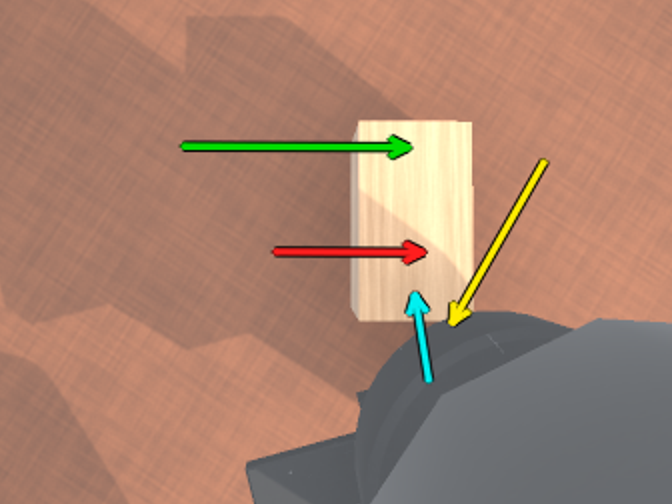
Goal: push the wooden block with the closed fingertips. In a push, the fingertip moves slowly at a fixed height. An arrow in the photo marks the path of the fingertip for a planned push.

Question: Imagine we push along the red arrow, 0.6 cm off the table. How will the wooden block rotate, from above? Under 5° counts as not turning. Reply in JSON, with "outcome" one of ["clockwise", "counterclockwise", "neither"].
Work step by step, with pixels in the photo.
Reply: The push goes from (276, 251) to (422, 252).
In the photo, it goes mostly right.
The center of mass is at (405, 222). Projected to the push's height, it's at (399, 224).
The push's line passes below the center of mass.
Pushing right, below the center of mass, turns it counterclockwise.
Answer: {"outcome": "counterclockwise"}
